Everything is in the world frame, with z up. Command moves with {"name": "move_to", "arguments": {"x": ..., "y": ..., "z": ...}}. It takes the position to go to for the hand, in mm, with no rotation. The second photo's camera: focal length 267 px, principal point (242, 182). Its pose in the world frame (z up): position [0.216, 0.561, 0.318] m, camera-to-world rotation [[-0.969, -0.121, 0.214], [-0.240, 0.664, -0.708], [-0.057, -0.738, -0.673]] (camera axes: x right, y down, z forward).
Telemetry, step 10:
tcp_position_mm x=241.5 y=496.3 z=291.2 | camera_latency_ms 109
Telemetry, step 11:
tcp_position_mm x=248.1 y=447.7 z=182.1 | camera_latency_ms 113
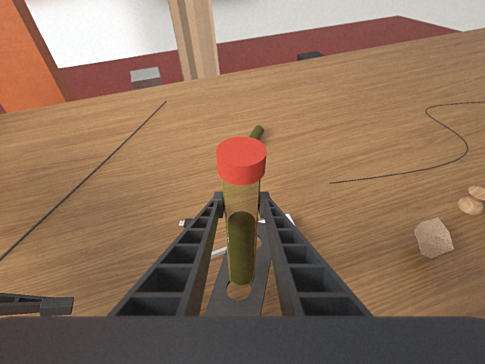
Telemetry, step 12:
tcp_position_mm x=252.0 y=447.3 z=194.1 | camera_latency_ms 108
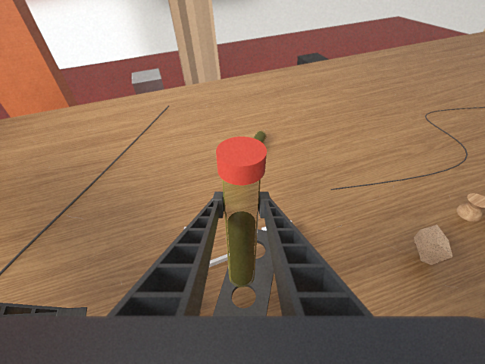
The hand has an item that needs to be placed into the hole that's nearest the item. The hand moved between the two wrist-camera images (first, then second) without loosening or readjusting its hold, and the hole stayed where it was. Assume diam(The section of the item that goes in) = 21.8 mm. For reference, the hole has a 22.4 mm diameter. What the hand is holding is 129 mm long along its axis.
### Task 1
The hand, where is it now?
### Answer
x=252.0 y=447.3 z=194.1
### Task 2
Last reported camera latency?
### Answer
108 ms
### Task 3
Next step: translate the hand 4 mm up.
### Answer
{"name": "move_to", "arguments": {"x": 252.0, "y": 447.3, "z": 198.1}}
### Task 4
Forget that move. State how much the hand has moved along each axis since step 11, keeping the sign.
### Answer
x=3.9 y=-0.4 z=12.0
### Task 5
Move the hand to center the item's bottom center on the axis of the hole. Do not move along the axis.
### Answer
{"name": "move_to", "arguments": {"x": 251.3, "y": 450.3, "z": 194.1}}
